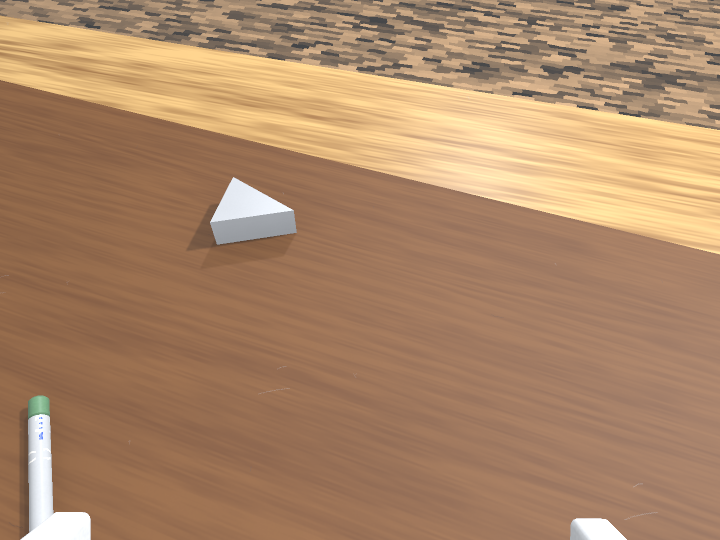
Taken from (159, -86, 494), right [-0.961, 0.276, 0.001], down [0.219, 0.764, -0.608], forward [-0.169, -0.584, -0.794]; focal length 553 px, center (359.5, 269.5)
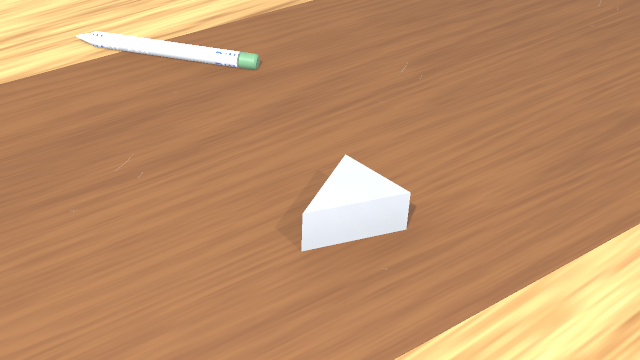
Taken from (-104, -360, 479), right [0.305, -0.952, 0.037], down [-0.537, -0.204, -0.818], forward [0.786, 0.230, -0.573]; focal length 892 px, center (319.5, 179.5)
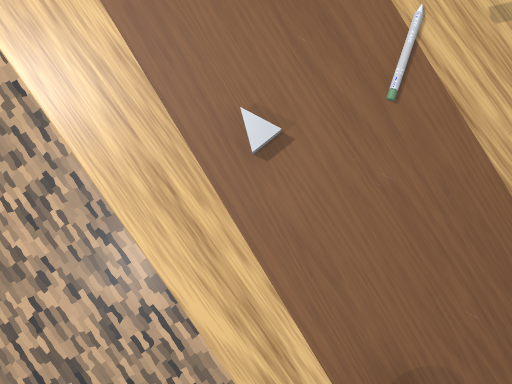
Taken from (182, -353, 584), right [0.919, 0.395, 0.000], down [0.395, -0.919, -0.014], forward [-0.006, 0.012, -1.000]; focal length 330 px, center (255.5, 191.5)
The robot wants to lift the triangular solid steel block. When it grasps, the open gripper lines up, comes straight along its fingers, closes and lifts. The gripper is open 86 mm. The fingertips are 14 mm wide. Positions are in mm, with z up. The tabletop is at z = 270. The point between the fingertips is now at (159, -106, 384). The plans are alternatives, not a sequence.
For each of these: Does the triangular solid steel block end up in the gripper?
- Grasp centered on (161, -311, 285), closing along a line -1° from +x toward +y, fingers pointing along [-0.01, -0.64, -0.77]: No.
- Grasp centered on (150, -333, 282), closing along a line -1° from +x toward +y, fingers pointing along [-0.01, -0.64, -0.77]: No.
